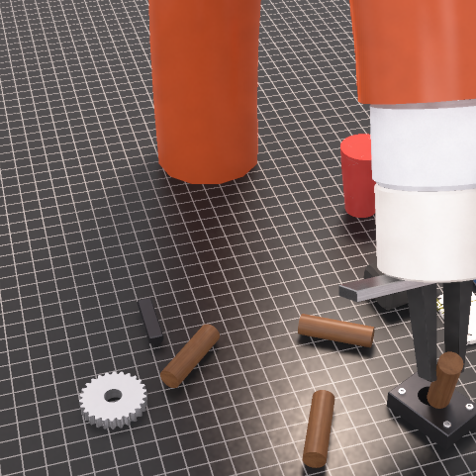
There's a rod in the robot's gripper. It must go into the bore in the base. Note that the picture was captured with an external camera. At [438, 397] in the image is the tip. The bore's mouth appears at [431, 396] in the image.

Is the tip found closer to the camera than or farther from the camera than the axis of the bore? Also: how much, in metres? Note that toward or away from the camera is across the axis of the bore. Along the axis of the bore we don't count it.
0.0034 m closer
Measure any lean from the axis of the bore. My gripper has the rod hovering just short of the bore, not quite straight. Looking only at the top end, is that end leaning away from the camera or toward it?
Toward the camera.
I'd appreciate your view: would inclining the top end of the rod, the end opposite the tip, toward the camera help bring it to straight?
No
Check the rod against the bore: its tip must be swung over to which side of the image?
Right
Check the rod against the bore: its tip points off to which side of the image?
Left
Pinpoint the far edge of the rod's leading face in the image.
[440, 387]
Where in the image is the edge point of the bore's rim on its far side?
[432, 386]
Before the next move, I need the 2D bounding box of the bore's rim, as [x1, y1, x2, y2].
[417, 386, 444, 405]
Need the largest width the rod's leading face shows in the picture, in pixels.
24
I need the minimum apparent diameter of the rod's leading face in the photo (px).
21
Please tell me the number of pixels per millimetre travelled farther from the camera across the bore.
1.3
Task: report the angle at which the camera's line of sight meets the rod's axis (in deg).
25
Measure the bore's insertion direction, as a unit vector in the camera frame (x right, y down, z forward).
[0.00, 0.76, 0.65]
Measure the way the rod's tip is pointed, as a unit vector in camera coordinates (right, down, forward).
[0.01, 0.49, 0.87]
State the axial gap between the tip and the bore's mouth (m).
0.0032
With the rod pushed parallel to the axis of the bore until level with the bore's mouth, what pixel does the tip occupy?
[438, 401]
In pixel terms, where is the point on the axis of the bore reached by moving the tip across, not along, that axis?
[431, 392]
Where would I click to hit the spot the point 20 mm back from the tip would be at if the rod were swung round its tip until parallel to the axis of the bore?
[442, 372]
